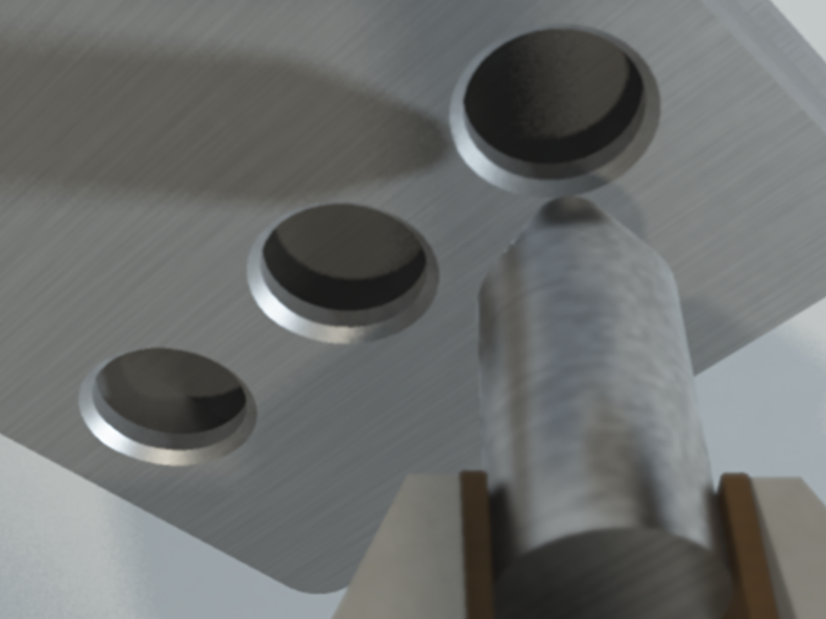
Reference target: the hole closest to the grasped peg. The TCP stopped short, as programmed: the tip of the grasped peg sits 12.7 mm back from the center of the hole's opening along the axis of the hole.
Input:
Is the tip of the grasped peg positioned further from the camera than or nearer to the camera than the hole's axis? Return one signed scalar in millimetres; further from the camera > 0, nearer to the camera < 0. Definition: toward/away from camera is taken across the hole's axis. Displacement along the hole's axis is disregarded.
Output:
5.0

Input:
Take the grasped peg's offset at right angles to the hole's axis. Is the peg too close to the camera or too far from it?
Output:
Too far

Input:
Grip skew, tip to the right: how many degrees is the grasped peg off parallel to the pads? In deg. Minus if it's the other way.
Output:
0

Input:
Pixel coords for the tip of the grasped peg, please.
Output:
[568, 226]

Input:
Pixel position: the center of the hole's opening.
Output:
[555, 115]

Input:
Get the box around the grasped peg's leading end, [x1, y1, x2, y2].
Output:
[529, 196, 606, 255]

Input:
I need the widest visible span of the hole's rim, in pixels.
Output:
185

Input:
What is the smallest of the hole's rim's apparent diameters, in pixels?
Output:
151

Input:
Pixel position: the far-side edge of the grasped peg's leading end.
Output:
[571, 255]

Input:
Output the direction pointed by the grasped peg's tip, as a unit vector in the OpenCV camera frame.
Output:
[-0.04, -0.71, 0.70]

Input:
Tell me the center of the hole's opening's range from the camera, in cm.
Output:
15.2 cm

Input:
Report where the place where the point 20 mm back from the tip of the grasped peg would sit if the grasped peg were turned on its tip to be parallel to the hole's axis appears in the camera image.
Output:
[583, 364]

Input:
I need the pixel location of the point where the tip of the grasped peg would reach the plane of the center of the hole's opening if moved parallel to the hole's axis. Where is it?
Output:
[559, 152]

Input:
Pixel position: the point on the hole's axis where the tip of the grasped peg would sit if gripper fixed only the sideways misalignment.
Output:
[563, 189]
